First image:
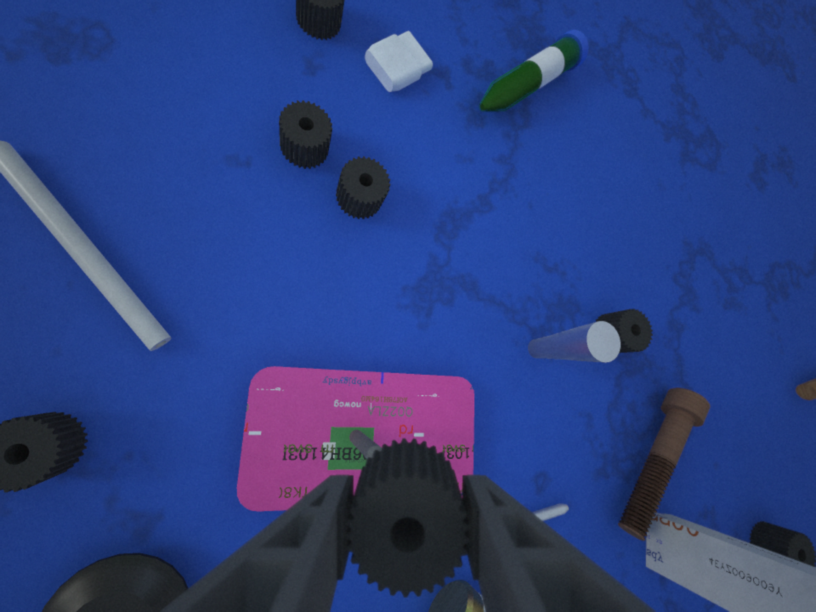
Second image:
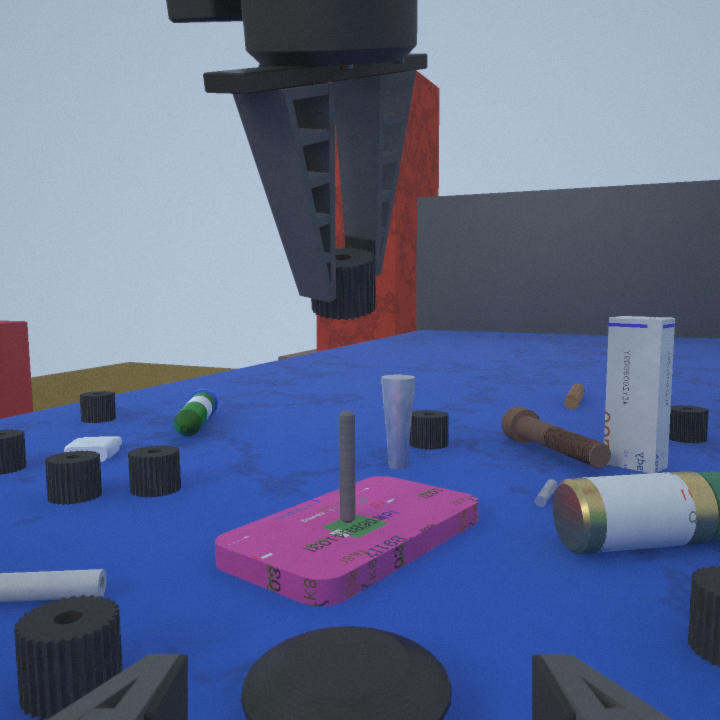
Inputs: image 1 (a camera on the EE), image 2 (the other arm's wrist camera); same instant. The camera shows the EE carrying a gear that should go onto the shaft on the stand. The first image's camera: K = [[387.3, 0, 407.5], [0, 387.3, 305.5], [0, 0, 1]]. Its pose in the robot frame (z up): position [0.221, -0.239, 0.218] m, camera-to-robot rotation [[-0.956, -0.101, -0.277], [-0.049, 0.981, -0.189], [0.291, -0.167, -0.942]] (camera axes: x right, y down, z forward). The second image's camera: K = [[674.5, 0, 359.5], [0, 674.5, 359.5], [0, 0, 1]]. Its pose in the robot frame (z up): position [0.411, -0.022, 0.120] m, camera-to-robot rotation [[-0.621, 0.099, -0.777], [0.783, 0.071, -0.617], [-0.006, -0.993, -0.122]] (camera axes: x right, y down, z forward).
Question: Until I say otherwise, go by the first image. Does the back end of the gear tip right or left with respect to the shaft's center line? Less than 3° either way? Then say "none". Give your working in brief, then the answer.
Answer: Leading end at (407, 487)
20 mm back along its center line: (407, 528)
If it were straight, that would be at (432, 511)
The difference has a component of 23.6 px left
At about 4.12 px/mm, that's 23.6 / 4.12 = 5.7 mm
Its back end leans asin(5.7 / 20) = 17° that way, so its leading end points right
So: left
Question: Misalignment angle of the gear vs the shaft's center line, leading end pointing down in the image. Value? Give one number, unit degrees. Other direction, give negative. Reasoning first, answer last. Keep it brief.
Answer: Leading end at (407, 487)
20 mm back along its center line: (407, 528)
If it were straight, that would be at (432, 511)
The difference has a component of 16.3 px down in the image
At about 4.67 px/mm, that's 16.3 / 4.67 = 3.5 mm
Its back end leans asin(3.5 / 20) = 10° that way, so its leading end points up in the image
So: -10
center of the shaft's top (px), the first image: (376, 455)
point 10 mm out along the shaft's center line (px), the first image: (382, 461)
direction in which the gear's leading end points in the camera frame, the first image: [0.00, 0.00, 1.00]
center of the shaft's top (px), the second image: (346, 411)
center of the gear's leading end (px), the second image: (344, 307)
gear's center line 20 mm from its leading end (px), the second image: (342, 263)
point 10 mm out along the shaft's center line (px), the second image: (346, 388)
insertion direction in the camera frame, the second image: [0.01, 0.99, 0.12]
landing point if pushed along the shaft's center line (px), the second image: (344, 411)
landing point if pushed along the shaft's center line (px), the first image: (373, 455)
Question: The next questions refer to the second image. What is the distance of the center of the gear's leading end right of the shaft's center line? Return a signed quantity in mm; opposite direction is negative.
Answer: -0.8
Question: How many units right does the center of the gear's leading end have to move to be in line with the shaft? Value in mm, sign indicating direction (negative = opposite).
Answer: 0.8
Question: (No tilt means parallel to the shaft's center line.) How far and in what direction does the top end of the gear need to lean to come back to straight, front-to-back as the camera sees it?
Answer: 20° away from the camera
